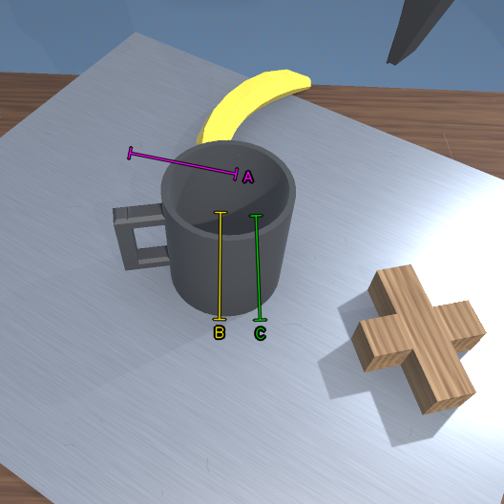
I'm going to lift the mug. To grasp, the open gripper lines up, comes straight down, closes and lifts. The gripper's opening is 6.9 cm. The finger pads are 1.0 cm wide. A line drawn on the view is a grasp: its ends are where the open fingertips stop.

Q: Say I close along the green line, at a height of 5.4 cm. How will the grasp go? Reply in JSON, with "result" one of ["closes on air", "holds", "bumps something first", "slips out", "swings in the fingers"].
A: {"result": "holds"}
